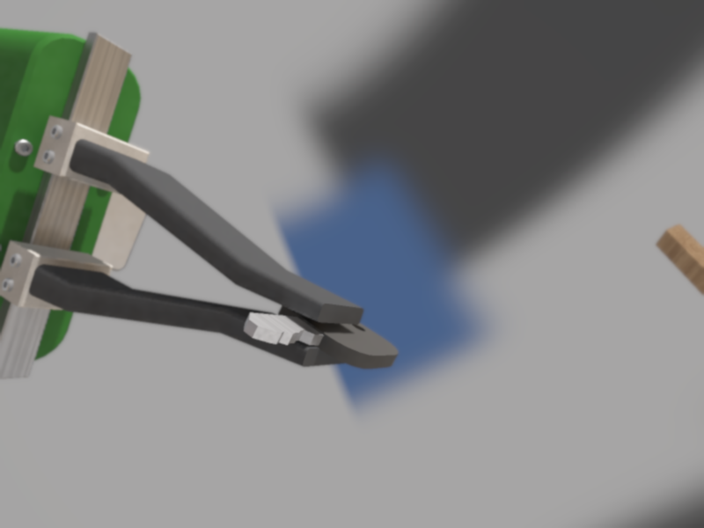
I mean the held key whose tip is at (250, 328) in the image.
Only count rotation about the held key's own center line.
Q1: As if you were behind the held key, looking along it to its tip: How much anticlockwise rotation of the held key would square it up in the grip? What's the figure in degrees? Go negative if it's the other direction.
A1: -9
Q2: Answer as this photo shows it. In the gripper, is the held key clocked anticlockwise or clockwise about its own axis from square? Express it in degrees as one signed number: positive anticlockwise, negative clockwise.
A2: -9
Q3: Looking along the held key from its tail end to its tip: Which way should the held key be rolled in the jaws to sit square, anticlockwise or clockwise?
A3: Clockwise
